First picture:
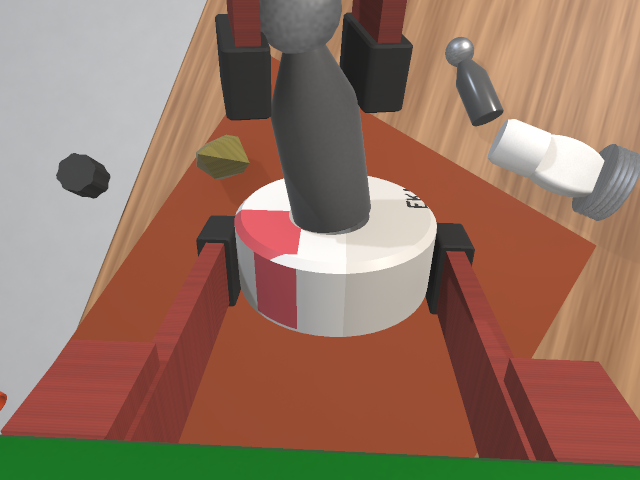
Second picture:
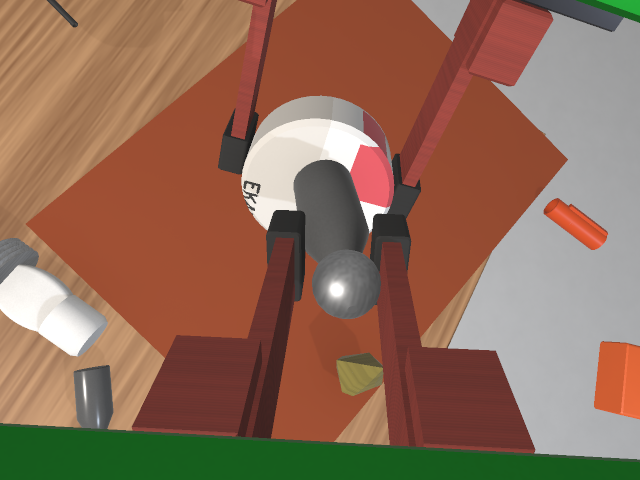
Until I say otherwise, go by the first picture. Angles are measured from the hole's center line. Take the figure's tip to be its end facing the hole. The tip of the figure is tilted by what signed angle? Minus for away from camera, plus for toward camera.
-2°

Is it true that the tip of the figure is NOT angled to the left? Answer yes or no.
yes

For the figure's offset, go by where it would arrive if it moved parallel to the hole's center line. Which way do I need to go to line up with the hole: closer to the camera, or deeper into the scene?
Deeper into the scene.

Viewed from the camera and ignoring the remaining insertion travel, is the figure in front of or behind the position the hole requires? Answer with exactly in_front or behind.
in_front

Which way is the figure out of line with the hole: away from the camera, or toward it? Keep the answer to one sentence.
It is out of line toward the camera.

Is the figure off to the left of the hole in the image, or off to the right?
It's off to the right.

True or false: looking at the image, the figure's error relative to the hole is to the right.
True

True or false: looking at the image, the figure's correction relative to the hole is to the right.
False
